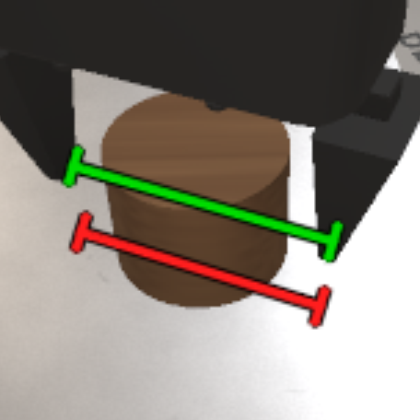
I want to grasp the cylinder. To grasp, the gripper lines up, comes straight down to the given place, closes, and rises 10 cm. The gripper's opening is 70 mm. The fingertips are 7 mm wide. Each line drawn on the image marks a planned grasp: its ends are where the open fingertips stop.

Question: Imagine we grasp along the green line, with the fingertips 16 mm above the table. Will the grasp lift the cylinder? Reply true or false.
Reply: true
